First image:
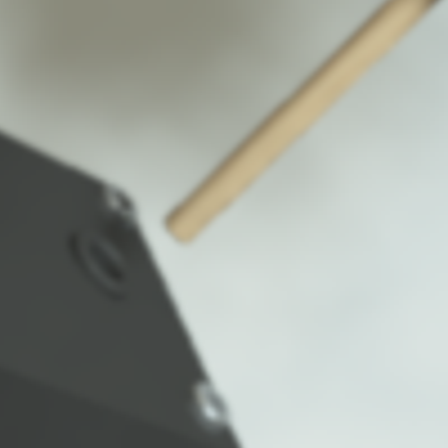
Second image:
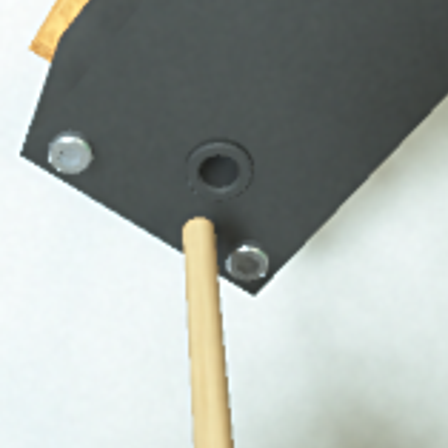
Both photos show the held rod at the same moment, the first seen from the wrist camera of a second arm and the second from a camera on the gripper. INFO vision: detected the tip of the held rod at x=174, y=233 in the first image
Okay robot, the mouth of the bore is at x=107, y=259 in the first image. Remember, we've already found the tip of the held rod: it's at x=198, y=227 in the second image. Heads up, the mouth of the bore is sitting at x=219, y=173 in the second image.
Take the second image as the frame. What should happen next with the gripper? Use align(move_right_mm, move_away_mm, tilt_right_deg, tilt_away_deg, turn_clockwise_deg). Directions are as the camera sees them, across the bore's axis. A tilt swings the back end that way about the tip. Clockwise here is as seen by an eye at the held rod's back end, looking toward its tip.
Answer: align(2.7, -3.4, -5, -4, 0)
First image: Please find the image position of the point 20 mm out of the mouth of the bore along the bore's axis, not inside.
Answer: x=228, y=159
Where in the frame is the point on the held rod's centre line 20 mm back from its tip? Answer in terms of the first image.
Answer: x=290, y=120
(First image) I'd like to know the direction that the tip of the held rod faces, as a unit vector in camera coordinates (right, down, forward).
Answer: [-0.69, 0.69, 0.23]
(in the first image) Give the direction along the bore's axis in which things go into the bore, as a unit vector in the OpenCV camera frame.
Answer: [-0.72, 0.62, 0.31]
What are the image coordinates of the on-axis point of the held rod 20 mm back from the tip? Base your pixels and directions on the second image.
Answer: x=206, y=350
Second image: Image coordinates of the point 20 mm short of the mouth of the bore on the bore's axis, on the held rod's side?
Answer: x=217, y=273
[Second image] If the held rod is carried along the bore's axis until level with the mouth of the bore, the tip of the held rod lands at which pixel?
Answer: x=200, y=192
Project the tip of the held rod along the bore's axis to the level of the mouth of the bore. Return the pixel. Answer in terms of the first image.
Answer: x=129, y=270
